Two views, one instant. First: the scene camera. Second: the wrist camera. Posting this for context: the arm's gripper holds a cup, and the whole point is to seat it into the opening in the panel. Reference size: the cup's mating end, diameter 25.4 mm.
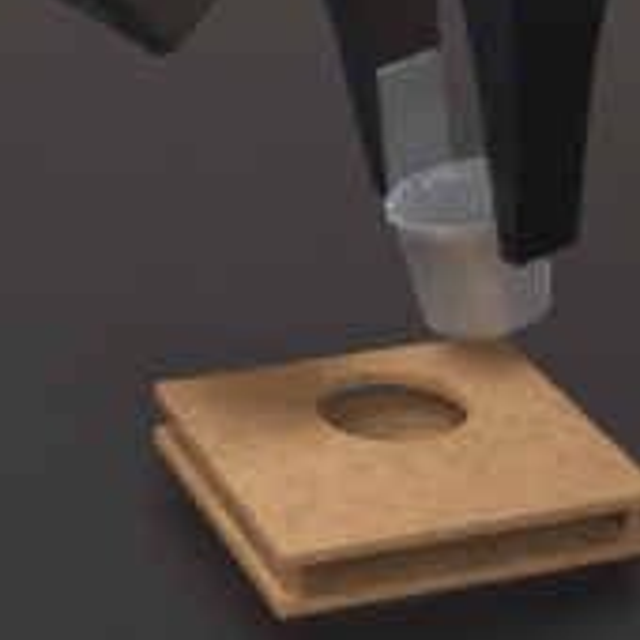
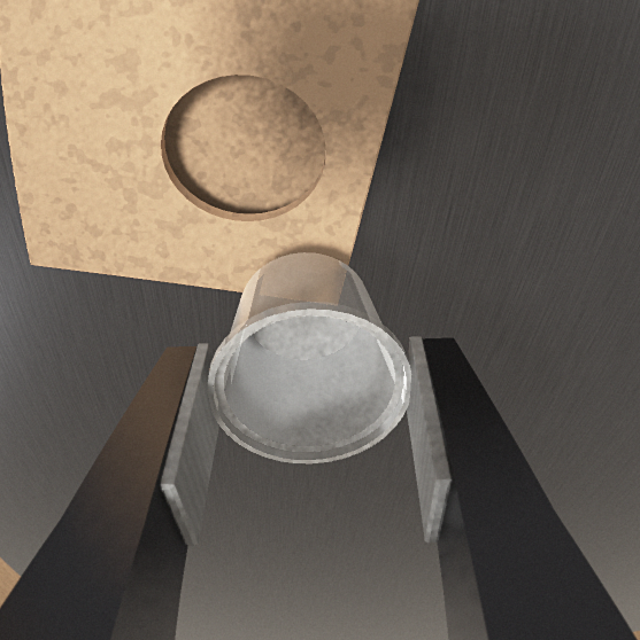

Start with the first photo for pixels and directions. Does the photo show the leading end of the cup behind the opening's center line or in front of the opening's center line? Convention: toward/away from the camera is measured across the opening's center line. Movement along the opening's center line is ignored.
behind
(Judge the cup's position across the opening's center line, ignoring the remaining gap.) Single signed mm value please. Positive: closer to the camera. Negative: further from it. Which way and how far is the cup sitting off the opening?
-25.9
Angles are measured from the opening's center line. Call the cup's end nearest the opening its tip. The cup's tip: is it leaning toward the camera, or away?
away
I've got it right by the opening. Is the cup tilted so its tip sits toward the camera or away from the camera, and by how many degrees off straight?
Tip away from the camera, 2°
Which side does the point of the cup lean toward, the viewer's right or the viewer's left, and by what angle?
The viewer's right, 11°
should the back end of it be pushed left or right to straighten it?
right
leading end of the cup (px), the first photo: [486, 307]
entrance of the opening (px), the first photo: [392, 406]
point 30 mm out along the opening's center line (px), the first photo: [397, 263]
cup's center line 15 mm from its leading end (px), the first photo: [475, 240]
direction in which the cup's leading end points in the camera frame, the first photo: [0.18, 0.89, 0.42]
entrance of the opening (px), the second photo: [242, 152]
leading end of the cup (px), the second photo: [304, 310]
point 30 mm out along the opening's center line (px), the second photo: [213, 253]
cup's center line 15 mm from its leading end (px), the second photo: [307, 356]
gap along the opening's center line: 10.1 mm
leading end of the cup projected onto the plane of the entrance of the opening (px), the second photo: [306, 277]
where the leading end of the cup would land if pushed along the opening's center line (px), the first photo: [484, 353]
